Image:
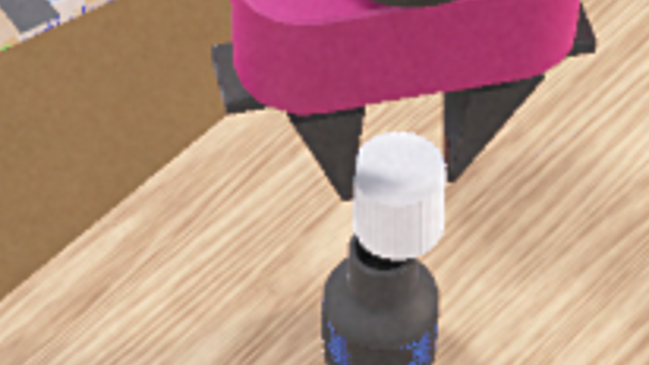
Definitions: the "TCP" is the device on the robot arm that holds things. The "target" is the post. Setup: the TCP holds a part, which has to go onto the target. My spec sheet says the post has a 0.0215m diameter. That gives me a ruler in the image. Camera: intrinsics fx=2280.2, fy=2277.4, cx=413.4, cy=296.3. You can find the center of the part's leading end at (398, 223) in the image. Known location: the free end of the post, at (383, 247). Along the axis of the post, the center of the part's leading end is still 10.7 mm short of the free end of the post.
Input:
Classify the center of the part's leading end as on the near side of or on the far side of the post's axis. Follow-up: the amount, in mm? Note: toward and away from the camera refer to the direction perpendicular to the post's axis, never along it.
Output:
1 mm to the far side

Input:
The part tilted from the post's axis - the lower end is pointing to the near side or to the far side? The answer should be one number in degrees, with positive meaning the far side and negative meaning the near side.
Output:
2

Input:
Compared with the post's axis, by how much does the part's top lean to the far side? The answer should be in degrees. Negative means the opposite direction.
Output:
-2

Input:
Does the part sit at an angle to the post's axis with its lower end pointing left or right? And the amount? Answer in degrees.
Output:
2° right

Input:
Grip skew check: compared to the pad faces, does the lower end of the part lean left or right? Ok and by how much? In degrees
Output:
2° right
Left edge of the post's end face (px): (349, 246)
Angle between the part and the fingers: 3°
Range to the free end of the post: 69.5 cm
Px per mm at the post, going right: 3.3
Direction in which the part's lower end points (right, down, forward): [0.00, 0.56, 0.83]
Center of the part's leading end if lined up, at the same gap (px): (383, 225)
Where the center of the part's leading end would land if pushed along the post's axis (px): (397, 244)
